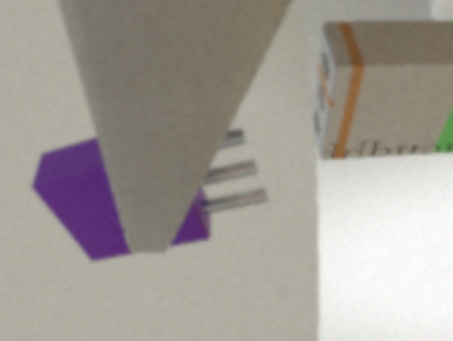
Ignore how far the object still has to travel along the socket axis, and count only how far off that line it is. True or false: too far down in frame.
True
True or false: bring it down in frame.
False
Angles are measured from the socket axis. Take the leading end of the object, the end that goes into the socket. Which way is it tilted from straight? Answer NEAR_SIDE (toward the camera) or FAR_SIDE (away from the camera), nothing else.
NEAR_SIDE
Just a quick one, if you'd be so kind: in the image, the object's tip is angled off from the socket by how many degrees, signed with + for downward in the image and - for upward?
-8°
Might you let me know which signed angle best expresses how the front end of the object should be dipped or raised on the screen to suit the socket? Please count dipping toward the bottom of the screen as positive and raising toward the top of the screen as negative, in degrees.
+8°
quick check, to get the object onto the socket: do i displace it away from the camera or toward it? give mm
toward the camera, 3.7 mm
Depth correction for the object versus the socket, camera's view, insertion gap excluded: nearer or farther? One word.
nearer
